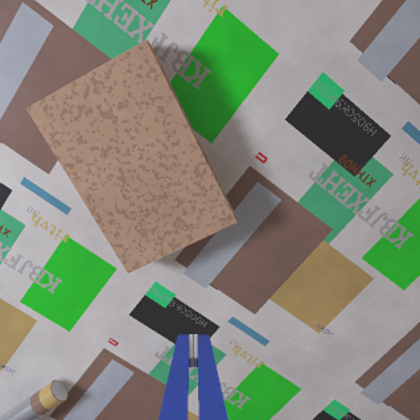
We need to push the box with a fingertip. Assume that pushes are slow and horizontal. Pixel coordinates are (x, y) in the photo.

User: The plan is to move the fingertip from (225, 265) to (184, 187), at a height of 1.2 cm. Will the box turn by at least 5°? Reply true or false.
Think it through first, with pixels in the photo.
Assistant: In the photo, it goes mostly up.
The center of mass is at (139, 163).
The push's line passes right of the center of mass.
Pushing up, right of the center of mass, turns it counterclockwise.
Answer: true
